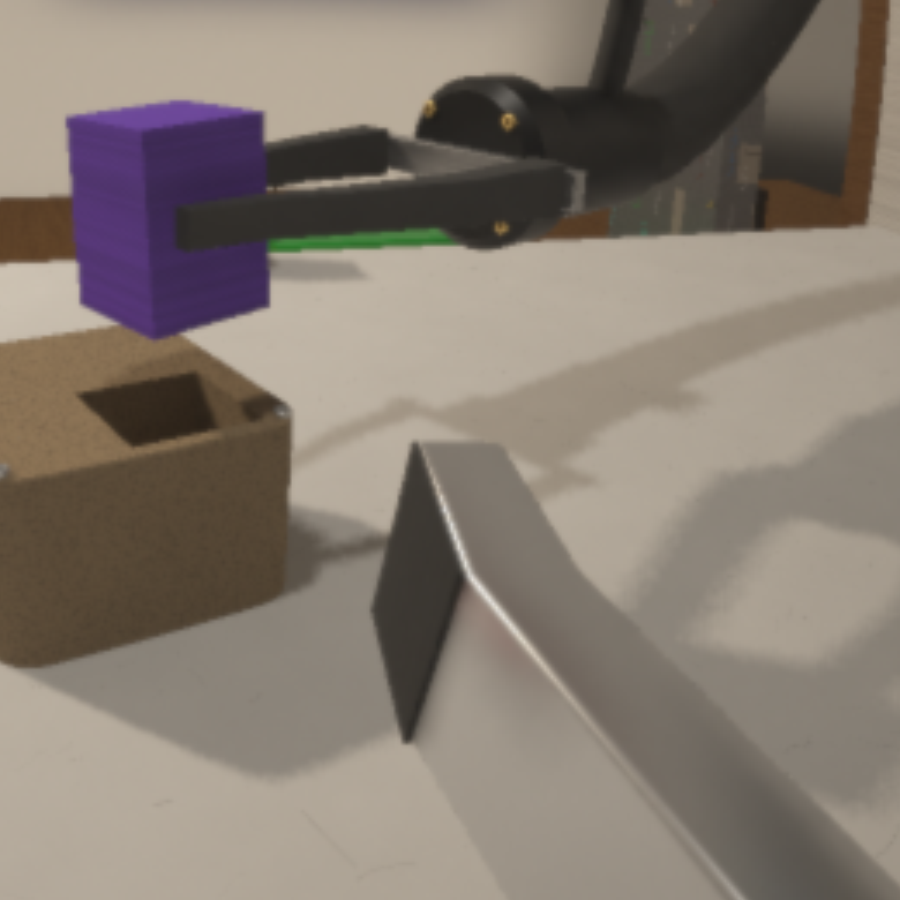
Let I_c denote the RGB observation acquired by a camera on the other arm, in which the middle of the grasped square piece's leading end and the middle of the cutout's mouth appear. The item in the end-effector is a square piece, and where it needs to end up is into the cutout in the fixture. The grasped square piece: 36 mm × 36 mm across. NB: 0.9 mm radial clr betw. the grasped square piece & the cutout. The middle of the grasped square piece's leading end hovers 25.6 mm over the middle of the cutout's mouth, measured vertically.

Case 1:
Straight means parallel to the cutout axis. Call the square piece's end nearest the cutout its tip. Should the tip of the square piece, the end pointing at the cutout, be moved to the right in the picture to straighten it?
No
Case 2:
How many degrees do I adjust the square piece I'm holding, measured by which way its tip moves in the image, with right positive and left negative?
-3°
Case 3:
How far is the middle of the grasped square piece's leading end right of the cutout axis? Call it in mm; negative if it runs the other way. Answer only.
1.8
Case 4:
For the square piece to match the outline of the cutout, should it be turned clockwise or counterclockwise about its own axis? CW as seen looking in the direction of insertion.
clockwise
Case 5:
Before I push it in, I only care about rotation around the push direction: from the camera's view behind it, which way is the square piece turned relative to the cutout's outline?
Counterclockwise
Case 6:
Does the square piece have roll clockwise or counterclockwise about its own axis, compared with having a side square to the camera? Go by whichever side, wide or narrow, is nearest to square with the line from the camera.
counterclockwise
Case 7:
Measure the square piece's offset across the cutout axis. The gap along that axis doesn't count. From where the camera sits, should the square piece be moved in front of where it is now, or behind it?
in front
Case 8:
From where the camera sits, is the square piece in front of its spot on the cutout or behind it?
behind
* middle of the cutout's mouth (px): (166, 406)
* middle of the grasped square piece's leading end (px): (173, 306)
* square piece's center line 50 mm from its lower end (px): (163, 117)
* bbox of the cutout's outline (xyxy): [74, 371, 265, 448]
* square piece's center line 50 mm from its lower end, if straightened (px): (174, 117)
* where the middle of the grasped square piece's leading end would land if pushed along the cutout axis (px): (173, 396)
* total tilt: 3°
